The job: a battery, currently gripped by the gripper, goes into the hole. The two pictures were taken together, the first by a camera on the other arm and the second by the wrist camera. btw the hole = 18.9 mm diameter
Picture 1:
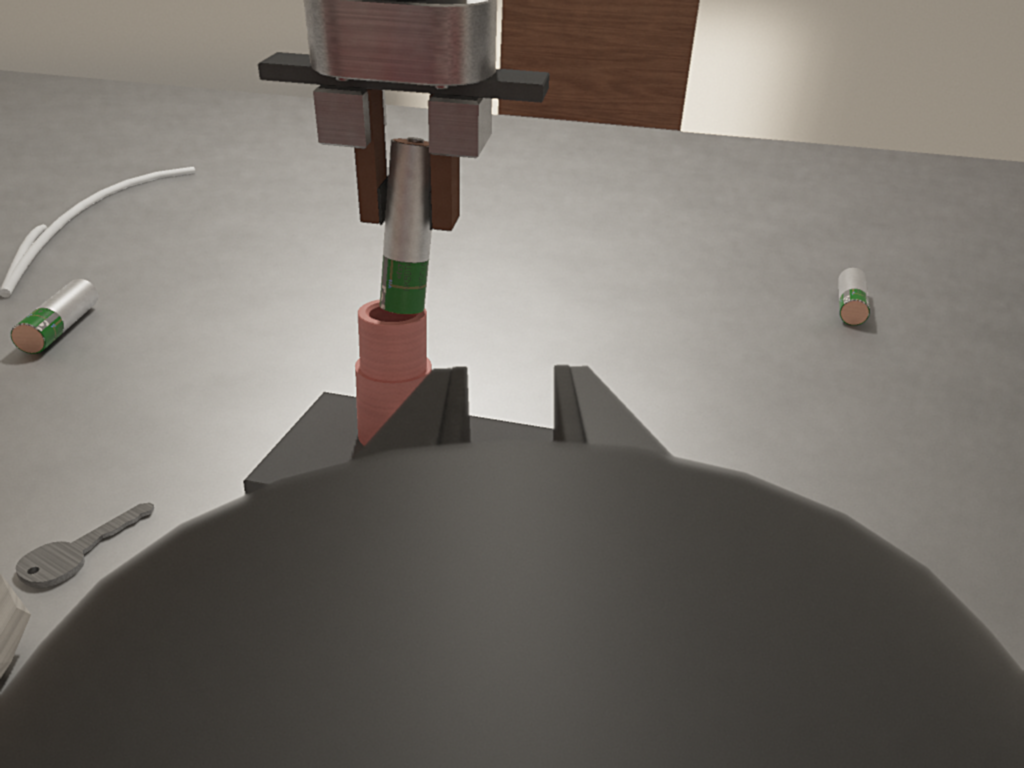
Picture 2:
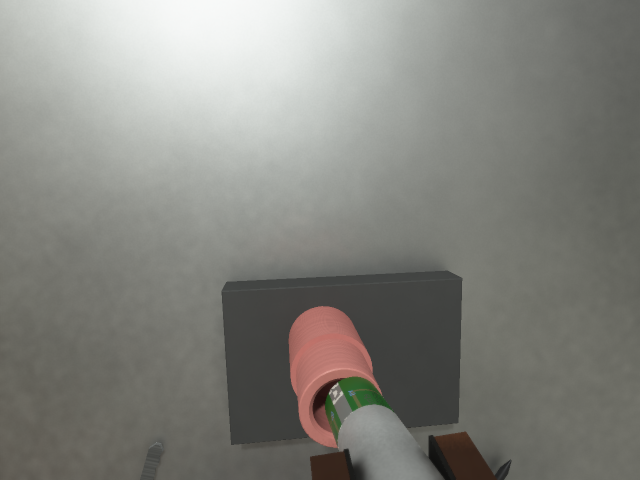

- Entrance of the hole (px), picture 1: (392, 311)
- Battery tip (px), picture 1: (402, 307)
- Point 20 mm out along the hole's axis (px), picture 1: (391, 264)
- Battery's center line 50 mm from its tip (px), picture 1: (412, 182)
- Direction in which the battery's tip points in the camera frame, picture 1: [-0.13, 0.92, 0.38]
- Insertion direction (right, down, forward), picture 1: [-0.05, 0.88, 0.48]
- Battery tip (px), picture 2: (352, 404)
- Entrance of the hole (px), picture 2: (341, 409)
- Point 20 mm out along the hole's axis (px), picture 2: (353, 450)
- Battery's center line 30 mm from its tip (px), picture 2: (381, 457)
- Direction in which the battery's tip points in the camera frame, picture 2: [-0.16, -0.01, 0.99]
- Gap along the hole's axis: 1.3 mm
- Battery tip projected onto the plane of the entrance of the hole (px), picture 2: (352, 402)
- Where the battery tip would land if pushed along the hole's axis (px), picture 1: (402, 310)
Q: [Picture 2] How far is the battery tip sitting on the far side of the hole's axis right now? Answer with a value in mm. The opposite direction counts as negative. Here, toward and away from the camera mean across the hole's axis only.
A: -1.1
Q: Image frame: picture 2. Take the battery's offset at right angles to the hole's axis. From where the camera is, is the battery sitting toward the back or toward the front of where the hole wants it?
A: front
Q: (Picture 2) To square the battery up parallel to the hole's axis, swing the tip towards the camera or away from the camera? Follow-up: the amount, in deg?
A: Towards, 6 degrees
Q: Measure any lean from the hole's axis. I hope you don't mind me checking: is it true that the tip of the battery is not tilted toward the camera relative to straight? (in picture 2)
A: Yes
